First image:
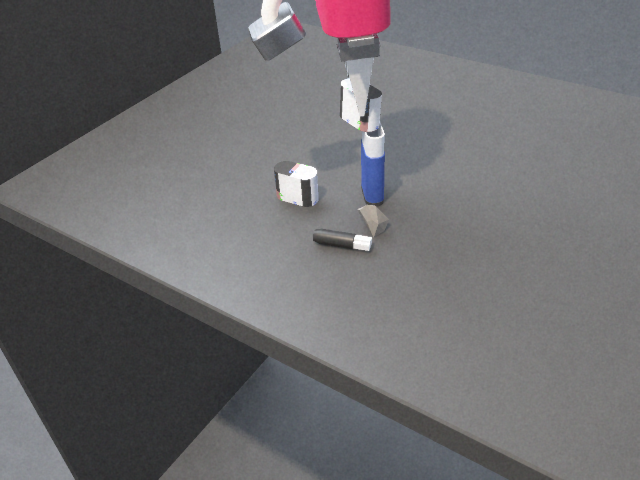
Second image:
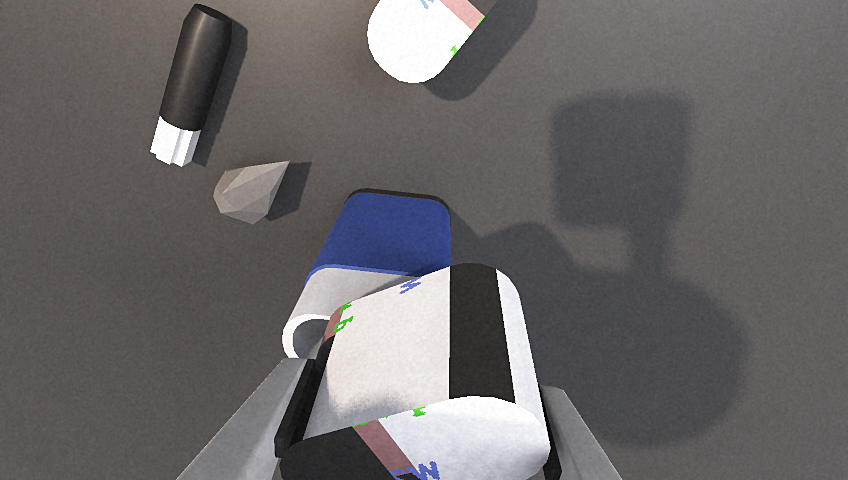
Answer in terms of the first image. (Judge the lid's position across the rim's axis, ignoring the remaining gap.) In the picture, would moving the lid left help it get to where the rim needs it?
No
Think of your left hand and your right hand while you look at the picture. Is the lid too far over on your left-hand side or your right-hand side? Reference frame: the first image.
It's too far over on the left-hand side.
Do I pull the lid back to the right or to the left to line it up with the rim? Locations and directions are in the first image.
right
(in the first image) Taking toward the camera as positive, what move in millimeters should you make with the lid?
10.5 mm
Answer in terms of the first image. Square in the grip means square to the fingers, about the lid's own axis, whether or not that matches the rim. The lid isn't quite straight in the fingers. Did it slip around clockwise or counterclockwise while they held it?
It slipped around counterclockwise, 30.9 degrees.
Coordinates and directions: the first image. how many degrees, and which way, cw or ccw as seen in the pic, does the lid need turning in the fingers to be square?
30.9° cw
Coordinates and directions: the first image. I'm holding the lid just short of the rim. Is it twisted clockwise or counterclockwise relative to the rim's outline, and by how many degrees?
Counterclockwise, 30.9 degrees.
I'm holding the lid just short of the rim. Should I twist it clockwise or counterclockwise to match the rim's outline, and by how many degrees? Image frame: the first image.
Clockwise, 30.9 degrees.
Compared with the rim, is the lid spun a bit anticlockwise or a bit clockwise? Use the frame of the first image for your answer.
anticlockwise
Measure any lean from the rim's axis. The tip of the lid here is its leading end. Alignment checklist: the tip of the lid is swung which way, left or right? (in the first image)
left
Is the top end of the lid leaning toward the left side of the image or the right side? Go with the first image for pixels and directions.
Right side
